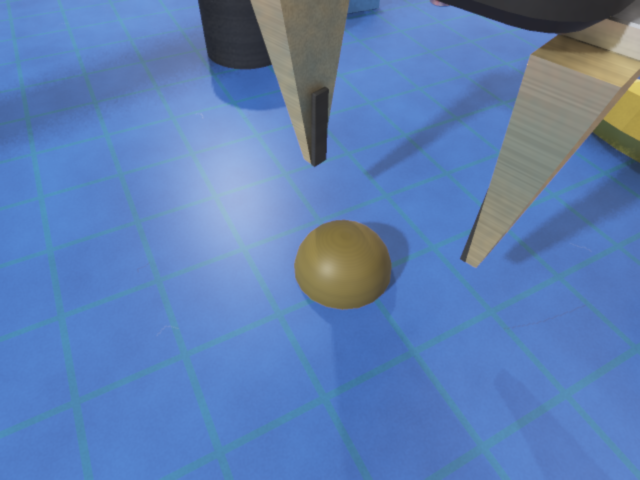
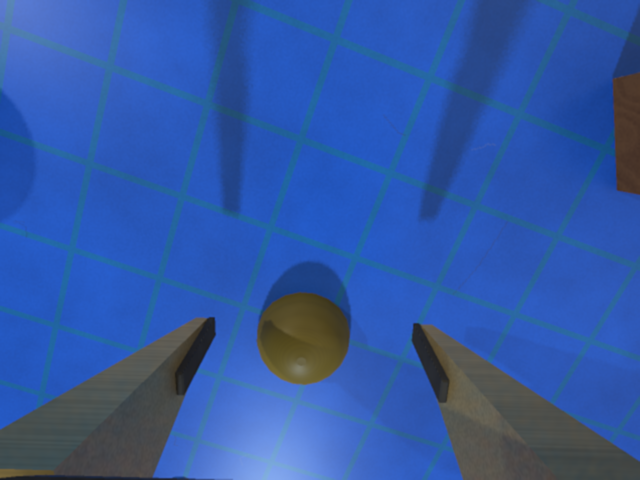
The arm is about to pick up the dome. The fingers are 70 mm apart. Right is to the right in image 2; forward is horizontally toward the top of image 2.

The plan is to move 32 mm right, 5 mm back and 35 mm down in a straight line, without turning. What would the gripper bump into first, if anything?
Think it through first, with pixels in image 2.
Path of the gripper's tip: (314, 328) to (387, 302)
Height above the table: 27 mm to -7 mm
After 27 mm, a finger hits the dome at (272, 317).
Answer: The dome
